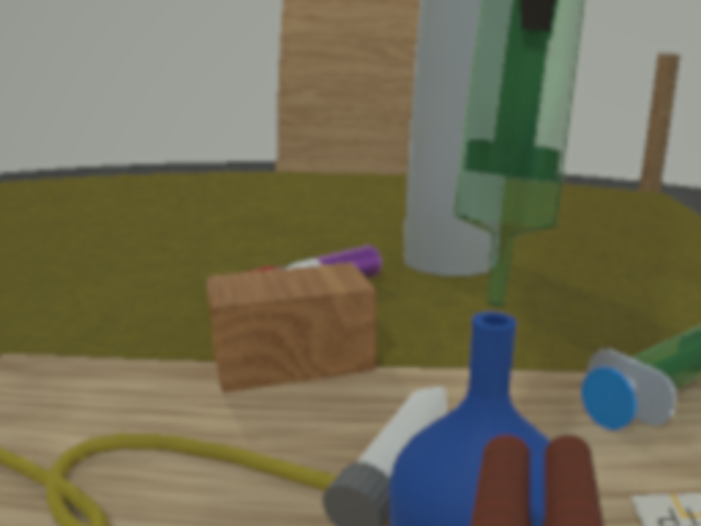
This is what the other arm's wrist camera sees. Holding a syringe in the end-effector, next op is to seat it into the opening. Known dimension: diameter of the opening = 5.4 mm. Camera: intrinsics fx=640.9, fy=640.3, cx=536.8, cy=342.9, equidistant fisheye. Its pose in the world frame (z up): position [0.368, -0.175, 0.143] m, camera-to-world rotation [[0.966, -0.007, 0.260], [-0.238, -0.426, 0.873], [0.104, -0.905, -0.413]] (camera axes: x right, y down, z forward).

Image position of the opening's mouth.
[494, 320]

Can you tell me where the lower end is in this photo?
[495, 304]

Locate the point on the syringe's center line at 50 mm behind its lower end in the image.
[524, 63]

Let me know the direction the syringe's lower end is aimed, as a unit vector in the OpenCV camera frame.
[-0.12, 0.97, 0.22]

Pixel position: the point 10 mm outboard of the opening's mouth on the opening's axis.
[498, 272]

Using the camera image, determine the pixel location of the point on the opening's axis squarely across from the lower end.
[494, 315]

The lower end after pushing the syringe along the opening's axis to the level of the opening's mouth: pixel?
[494, 309]

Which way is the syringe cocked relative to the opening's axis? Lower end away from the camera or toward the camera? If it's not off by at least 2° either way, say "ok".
Toward

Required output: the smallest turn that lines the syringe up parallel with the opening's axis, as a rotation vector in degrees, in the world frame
[11, -4, 0]

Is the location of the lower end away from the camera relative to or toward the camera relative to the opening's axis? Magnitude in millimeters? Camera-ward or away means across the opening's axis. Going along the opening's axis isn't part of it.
Away, 6 mm

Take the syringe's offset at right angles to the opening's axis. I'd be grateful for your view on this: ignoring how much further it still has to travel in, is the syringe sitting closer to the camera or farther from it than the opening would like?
farther

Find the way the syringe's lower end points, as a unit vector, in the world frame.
[-0.07, -0.19, -0.98]

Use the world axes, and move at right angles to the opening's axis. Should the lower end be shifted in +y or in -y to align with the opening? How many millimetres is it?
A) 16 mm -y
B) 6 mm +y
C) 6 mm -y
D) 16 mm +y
C
